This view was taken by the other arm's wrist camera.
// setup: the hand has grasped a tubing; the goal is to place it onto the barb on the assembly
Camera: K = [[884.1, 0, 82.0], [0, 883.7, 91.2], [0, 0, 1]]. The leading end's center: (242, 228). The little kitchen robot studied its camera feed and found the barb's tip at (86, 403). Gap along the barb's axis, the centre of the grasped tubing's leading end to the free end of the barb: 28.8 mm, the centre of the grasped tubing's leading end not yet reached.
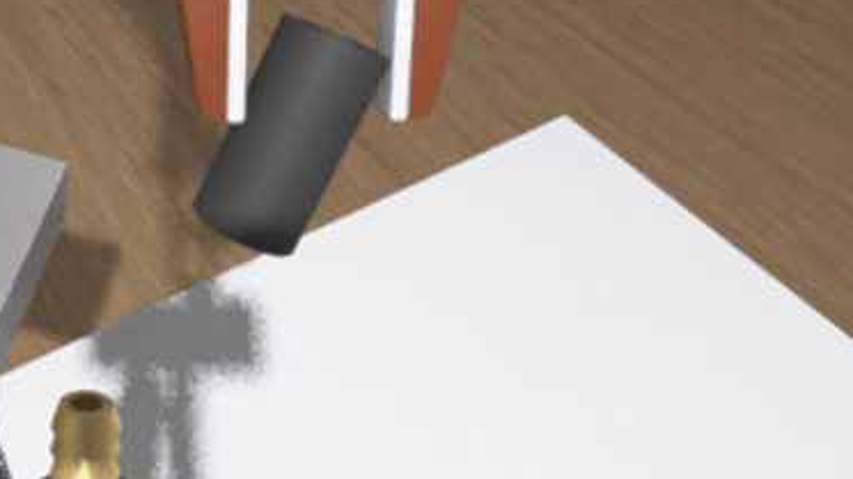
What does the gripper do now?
Swing the tubing's tail end 21.7 deg to the left and 2.9 deg away from the viewer, pivoting on its leading end. Shift the tubing 21.7 mm to the left and 0.9 mm away from the viewer. Then slide it straight on.

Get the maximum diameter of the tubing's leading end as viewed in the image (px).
113

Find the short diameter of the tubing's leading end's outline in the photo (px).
32

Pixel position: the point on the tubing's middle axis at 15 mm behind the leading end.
(288, 134)

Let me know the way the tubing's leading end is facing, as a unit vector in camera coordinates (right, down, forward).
[-0.38, 0.90, 0.23]

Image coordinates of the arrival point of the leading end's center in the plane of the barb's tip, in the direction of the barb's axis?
(232, 417)

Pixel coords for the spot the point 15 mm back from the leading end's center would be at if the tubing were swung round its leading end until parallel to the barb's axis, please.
(247, 124)

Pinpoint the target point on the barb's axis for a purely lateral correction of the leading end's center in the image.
(90, 218)

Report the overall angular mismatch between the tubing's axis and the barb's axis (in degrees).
21.9
